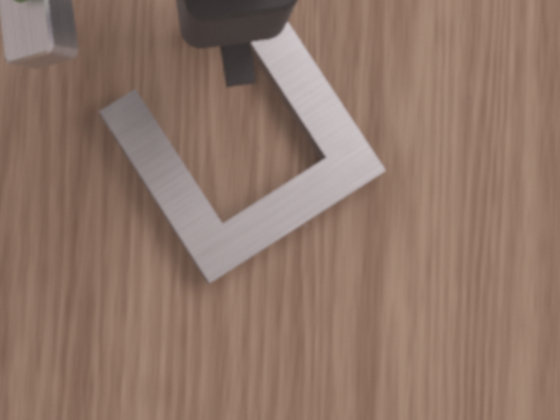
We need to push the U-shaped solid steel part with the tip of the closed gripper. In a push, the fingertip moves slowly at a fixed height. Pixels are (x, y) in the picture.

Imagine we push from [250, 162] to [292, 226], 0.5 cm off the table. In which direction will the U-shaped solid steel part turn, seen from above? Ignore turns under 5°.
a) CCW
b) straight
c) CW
b
